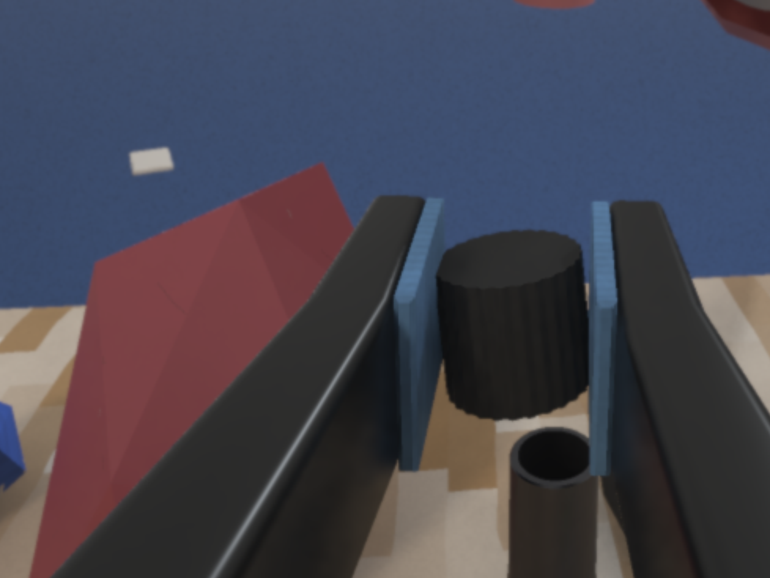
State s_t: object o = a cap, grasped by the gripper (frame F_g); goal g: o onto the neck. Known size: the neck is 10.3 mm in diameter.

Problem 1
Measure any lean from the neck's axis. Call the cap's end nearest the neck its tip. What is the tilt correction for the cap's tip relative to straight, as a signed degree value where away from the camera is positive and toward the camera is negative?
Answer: +5°

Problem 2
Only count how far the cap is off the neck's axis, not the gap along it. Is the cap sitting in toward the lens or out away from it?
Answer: in

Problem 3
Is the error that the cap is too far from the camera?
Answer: No

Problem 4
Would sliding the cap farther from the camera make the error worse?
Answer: No

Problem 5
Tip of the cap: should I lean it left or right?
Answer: Left.

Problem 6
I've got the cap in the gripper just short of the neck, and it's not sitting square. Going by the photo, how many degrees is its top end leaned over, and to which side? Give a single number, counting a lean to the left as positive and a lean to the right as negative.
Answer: 6°

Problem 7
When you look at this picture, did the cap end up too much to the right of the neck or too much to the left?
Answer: left

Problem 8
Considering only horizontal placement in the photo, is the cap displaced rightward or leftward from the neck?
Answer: It's displaced leftward.
